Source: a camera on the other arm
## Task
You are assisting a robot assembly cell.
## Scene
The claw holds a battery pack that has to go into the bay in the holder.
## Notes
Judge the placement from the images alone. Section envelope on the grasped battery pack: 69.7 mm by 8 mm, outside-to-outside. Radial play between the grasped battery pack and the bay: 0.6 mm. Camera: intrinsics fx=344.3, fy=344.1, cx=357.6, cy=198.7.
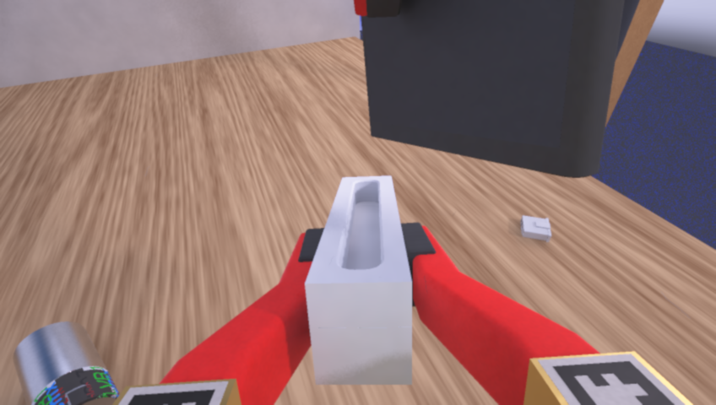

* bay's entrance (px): [364, 209]
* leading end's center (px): [449, 147]
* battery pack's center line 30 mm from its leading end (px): [449, 17]
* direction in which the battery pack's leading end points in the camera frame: [0.10, 0.93, 0.35]
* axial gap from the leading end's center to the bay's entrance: 19.3 mm
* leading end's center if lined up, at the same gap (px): [361, 146]
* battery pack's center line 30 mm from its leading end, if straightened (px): [454, 17]
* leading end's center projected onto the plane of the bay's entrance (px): [447, 218]
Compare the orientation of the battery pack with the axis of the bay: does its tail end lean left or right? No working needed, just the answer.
left
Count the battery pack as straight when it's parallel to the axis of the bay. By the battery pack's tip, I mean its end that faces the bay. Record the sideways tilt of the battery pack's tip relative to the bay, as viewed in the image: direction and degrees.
Right, 2°
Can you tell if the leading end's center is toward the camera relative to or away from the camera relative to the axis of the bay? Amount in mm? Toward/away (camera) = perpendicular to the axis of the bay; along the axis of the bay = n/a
toward, 7.1 mm
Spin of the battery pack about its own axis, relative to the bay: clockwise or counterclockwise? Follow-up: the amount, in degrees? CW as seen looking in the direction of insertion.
counterclockwise, 32°
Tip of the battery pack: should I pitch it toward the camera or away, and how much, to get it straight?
Toward, 3°
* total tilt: 4°
